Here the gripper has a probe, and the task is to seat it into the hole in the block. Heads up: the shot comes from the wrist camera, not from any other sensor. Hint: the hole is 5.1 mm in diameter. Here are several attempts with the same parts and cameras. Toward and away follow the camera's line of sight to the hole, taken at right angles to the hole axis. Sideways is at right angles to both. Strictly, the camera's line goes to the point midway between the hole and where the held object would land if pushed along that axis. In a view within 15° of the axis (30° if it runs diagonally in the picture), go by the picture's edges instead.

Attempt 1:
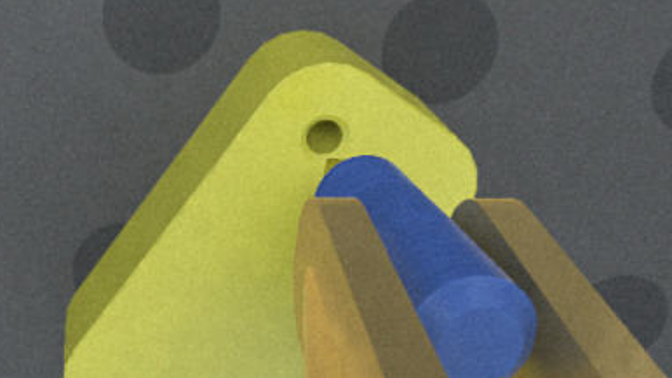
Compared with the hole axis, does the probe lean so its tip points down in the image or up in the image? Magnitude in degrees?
down, 3 deg
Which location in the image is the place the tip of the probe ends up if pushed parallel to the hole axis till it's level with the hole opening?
(315, 139)

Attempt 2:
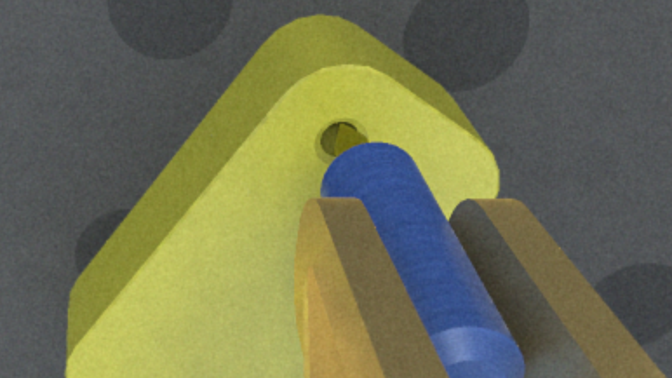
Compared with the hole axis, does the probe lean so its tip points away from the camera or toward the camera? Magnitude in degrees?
0 deg
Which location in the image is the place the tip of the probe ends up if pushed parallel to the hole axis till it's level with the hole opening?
(339, 121)
